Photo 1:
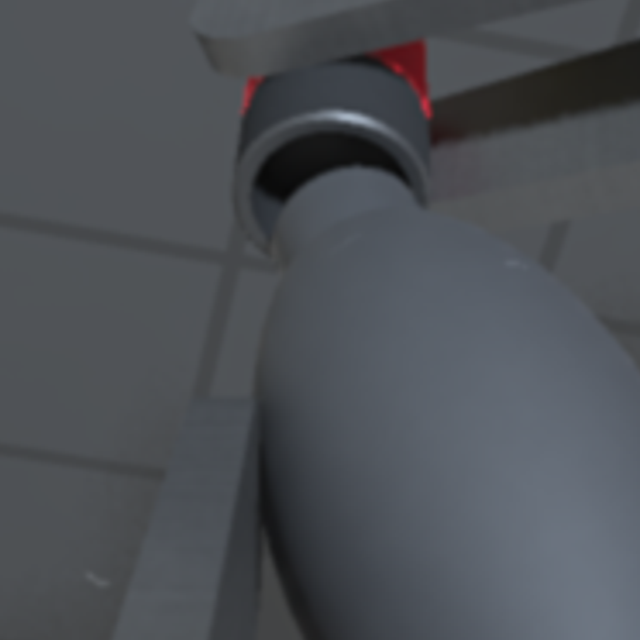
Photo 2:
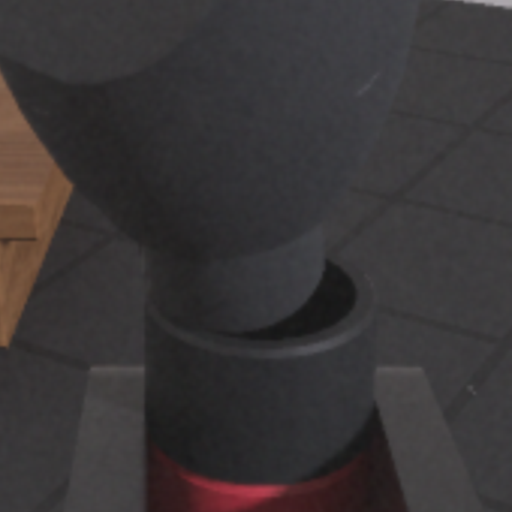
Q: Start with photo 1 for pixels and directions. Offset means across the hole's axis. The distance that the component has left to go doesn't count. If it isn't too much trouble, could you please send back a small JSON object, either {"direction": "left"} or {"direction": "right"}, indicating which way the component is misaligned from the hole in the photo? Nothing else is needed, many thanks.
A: {"direction": "right"}
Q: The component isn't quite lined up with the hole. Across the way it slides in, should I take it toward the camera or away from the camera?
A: toward
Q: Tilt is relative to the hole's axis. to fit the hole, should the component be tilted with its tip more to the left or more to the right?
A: right
